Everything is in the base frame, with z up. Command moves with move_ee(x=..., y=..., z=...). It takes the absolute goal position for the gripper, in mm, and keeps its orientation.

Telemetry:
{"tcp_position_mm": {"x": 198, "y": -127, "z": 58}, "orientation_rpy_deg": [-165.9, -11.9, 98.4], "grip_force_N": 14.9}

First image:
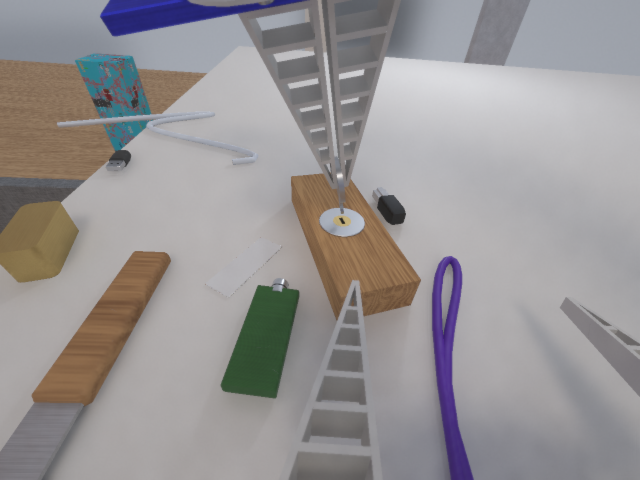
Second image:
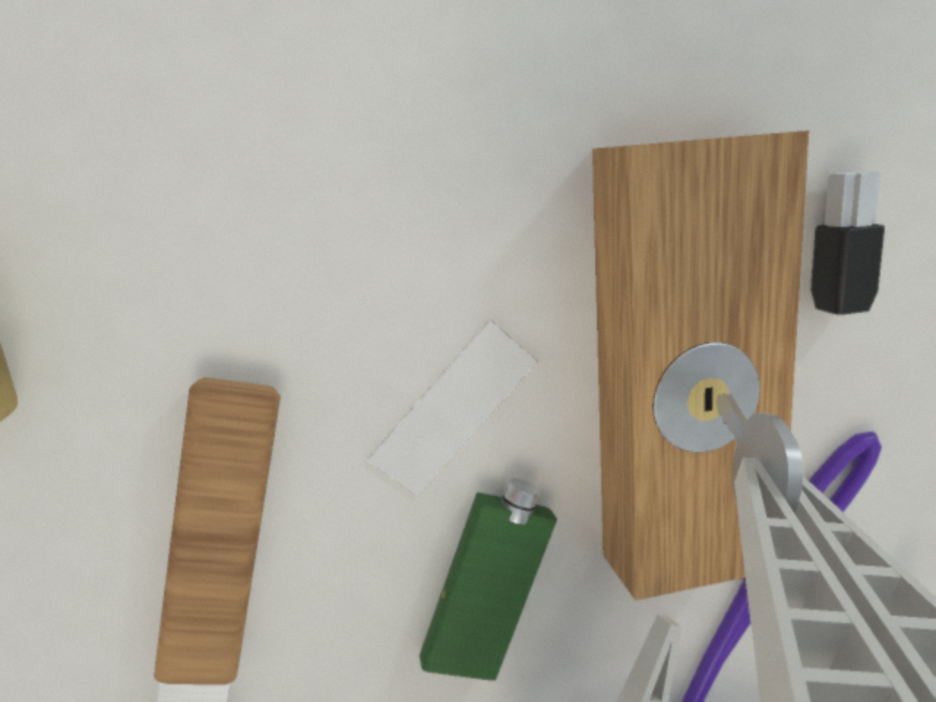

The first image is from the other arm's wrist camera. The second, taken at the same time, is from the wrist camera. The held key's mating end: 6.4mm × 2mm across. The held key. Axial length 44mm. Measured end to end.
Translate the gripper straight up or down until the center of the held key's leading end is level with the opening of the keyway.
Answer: move_ee(x=198, y=-127, z=53)
